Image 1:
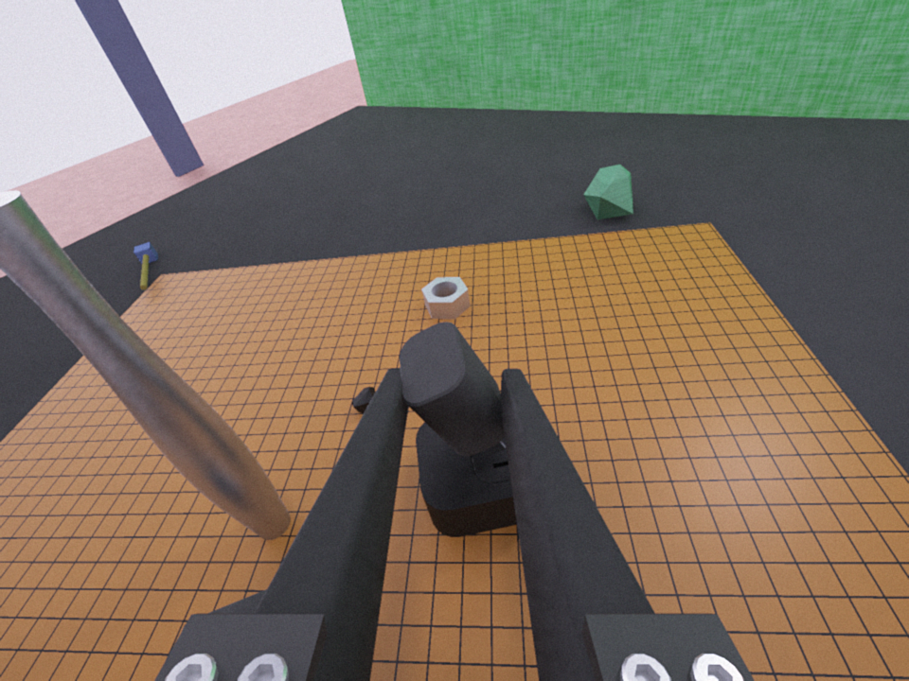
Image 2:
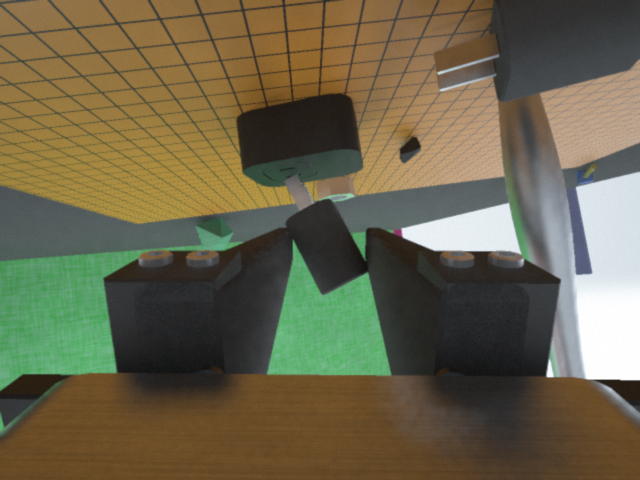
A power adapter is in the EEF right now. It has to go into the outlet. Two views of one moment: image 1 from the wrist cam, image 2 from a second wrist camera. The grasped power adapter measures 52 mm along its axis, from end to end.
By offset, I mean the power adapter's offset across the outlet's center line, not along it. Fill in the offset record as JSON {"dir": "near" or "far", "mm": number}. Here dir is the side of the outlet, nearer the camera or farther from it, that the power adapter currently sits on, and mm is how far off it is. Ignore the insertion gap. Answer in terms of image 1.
{"dir": "far", "mm": 4.4}
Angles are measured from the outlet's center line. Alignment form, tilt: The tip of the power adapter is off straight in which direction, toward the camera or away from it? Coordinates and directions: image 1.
The tip is off straight by 3° away from the camera.
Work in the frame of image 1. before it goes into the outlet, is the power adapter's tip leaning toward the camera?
no
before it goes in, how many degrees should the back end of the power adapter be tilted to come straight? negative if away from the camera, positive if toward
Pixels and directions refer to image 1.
-3°
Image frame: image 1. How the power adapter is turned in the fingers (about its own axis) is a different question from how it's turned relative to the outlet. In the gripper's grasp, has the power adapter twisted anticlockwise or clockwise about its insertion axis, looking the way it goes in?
Anticlockwise
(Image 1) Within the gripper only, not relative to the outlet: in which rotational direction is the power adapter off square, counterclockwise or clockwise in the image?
Counterclockwise
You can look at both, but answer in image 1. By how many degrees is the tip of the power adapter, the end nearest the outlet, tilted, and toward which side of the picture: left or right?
20° to the right
